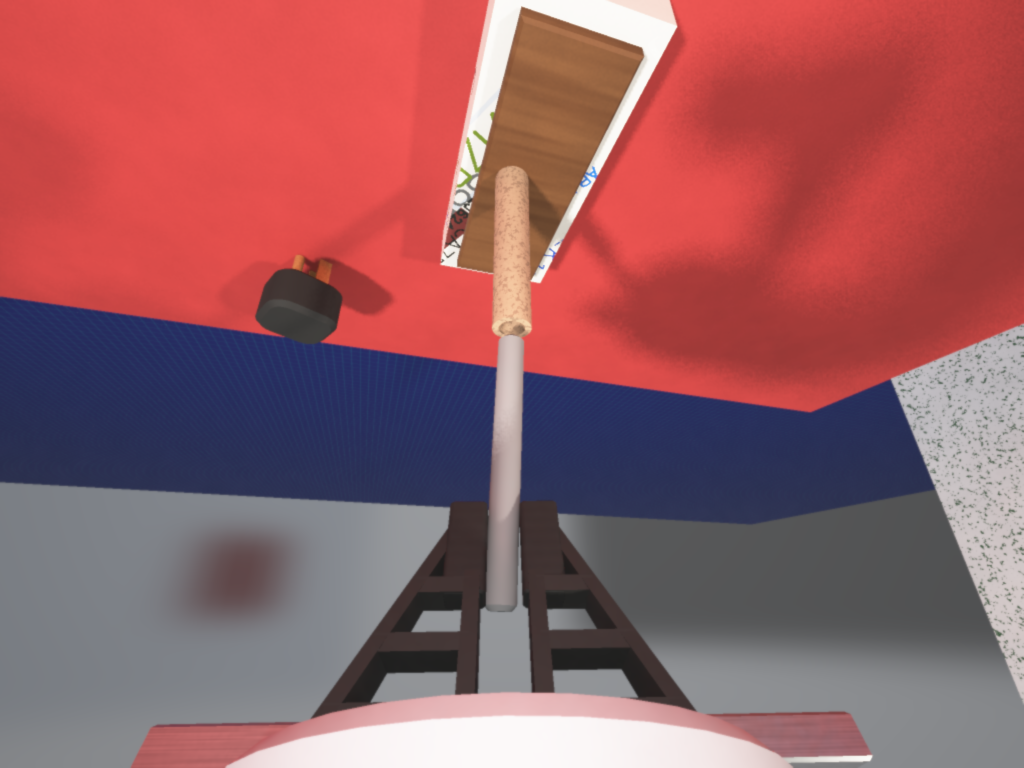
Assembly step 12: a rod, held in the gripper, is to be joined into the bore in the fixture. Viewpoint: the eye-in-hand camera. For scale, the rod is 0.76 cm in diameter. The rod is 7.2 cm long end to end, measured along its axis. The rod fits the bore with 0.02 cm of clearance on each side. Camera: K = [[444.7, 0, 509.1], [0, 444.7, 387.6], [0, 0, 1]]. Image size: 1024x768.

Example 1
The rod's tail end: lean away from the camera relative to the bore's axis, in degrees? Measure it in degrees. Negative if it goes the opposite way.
-3.2
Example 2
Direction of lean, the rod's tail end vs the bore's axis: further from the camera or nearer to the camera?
Nearer
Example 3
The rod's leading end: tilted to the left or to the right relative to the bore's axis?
Right
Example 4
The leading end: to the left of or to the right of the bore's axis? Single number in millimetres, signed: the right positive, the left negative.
-0.1
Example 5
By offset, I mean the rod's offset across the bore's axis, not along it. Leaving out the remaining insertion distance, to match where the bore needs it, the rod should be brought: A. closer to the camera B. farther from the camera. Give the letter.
A
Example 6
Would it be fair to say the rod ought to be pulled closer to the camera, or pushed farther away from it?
pulled
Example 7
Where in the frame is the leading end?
[511, 339]
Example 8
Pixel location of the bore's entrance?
[511, 328]
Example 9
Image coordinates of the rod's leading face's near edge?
[511, 334]
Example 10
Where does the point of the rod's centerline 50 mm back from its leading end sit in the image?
[504, 509]
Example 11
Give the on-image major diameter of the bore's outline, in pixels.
27 px
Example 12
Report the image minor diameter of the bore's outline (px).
15 px
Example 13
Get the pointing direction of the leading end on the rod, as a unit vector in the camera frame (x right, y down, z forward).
[0.04, -0.88, 0.48]
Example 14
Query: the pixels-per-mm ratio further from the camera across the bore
1.8
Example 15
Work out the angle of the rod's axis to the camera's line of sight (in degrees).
55.2°
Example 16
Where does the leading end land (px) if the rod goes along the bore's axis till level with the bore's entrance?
[511, 330]
